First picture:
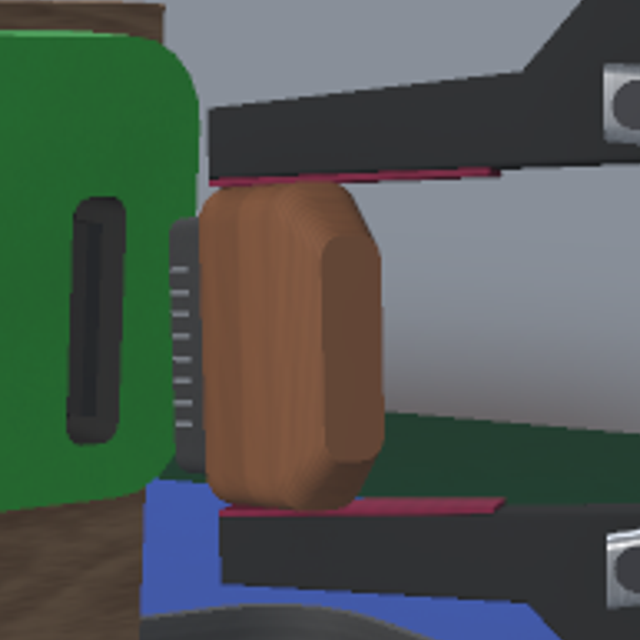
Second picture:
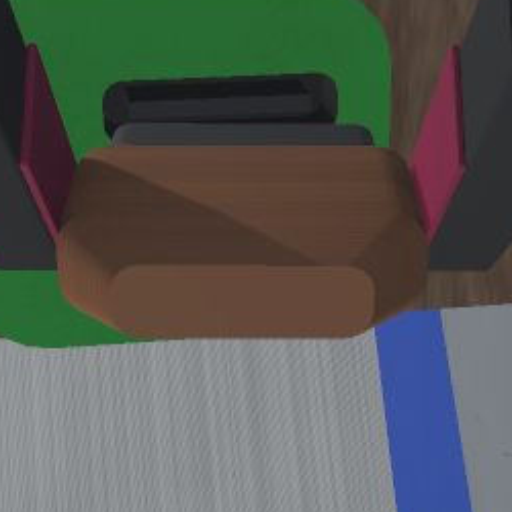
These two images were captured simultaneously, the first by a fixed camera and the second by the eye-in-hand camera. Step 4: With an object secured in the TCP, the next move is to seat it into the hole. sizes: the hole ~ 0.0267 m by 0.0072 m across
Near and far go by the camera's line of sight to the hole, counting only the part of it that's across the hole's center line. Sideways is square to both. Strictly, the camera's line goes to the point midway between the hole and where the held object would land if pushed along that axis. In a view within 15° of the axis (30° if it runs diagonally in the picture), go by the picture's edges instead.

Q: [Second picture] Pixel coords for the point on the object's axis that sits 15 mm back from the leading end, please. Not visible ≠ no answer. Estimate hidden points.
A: [242, 222]
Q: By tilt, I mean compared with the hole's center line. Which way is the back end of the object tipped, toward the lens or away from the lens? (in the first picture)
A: Toward the lens
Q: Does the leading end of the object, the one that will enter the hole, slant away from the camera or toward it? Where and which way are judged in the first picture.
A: away
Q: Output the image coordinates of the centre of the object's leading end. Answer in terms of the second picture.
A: [243, 152]
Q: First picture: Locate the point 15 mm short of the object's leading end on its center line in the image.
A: [275, 347]
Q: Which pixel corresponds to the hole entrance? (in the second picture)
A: [221, 108]
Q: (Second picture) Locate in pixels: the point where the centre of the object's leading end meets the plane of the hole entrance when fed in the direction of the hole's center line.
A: [221, 110]
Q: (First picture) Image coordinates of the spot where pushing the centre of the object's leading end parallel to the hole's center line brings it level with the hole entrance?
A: [94, 322]
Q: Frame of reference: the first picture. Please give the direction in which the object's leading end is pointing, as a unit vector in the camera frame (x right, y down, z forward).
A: [-0.49, -0.13, 0.86]
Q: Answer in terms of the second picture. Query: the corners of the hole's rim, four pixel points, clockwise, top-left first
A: [101, 81], [337, 71], [337, 133], [104, 144]
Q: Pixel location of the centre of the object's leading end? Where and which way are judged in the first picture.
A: [197, 345]
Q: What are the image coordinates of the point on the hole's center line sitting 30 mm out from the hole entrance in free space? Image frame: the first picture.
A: [278, 363]
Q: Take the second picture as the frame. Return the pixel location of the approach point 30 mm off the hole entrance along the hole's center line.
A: [261, 186]
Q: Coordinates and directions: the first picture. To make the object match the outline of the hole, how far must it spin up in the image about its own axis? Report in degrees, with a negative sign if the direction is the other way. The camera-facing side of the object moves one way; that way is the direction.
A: 0
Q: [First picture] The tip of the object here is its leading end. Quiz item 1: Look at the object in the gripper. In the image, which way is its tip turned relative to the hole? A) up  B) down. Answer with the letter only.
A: B
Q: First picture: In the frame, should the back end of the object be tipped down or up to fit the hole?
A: down
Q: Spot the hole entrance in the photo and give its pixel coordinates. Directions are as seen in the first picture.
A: [96, 322]
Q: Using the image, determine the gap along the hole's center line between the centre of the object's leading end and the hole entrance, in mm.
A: 17.6
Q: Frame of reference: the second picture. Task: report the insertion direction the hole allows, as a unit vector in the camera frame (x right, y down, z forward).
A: [-0.15, -0.31, 0.94]
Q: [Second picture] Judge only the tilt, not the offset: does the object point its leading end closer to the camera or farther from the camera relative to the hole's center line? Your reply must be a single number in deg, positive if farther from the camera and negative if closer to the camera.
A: -5
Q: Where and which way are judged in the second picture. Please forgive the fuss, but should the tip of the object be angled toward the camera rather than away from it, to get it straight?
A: No
